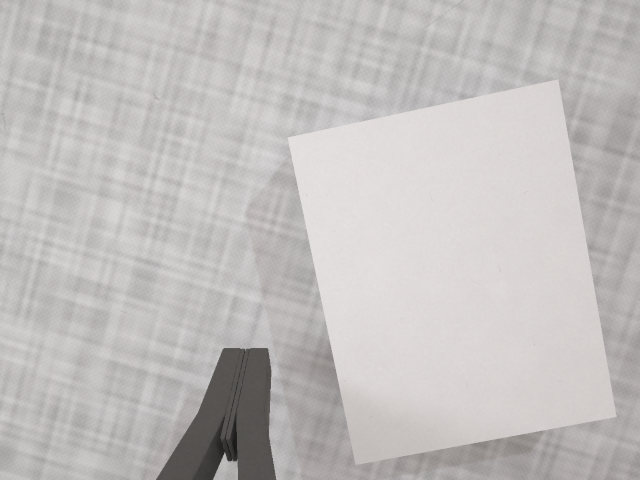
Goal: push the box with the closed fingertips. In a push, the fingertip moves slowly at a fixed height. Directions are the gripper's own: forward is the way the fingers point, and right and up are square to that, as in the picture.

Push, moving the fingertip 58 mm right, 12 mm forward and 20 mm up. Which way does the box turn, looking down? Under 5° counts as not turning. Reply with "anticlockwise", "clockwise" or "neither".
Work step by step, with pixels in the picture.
The push goes from [247, 360] to [414, 294].
In the picture, it goes mostly right.
The center of mass is at [443, 274]. Projected to the push's height, it's at [449, 276].
The push's line passes through the center of mass.
Pushing right, through the center of mass, slides it with almost no turn.
Answer: neither
